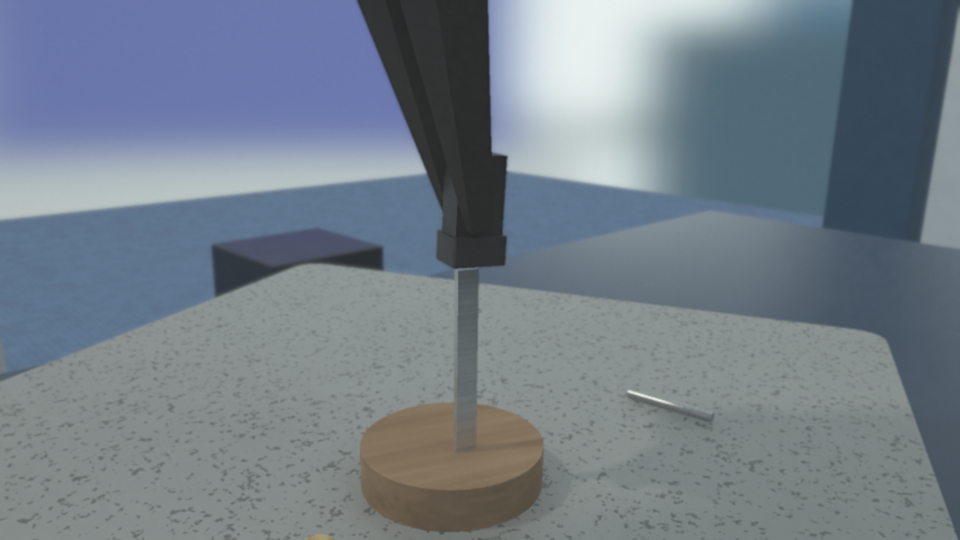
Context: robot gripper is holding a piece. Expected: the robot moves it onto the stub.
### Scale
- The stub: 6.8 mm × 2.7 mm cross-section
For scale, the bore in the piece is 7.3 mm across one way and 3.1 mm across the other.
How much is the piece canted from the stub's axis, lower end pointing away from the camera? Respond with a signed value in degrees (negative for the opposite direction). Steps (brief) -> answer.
Lower end at (470, 262)
10 mm back along its center line: (472, 229)
If it were straight, that would be at (470, 229)
The difference has a component of 0.1 px away from the camera
At about 0.69 px/mm, that's 0.1 / 0.69 = 0.1 mm
Its rear end leans asin(0.1 / 10) = 1° that way, so its lower end points toward the camera
Answer: -1
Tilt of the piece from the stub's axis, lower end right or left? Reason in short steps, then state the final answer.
Lower end at (470, 262)
10 mm back along its center line: (472, 229)
If it were straight, that would be at (470, 229)
The difference has a component of 1.4 px right
At about 3.38 px/mm, that's 1.4 / 3.38 = 0.4 mm
Its rear end leans asin(0.4 / 10) = 2° that way, so its lower end points left
Answer: Left
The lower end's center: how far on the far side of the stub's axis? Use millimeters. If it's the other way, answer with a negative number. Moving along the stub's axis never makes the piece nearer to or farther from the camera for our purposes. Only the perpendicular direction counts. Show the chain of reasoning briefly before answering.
Lower end at (470, 262), stub at (466, 268)
Gap along the axis ≈ 2.3 mm
Pushed straight on, it lands at (470, 269)
Its miss has a component of 1.1 px toward the camera
Scale that way ≈ 0.85 px/mm
Offset = 1.1 / 0.85 = 1.3 mm
Answer: -1.3
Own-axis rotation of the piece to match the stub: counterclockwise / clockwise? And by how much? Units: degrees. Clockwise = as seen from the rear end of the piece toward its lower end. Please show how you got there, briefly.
Across its lower end, its midline runs from (443, 263) to (496, 260)
Matched to the stub, that would run from (443, 263) to (496, 261)
So it's rolled about 2° counterclockwise
Answer: Clockwise, 2°
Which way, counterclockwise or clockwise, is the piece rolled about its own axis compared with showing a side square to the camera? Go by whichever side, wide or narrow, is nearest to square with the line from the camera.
Counterclockwise
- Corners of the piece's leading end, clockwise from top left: (434, 258), (486, 256), (506, 266), (453, 269)
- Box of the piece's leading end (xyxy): [434, 256, 506, 269]
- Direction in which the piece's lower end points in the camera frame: [-0.06, 0.97, 0.23]
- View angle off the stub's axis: 75°
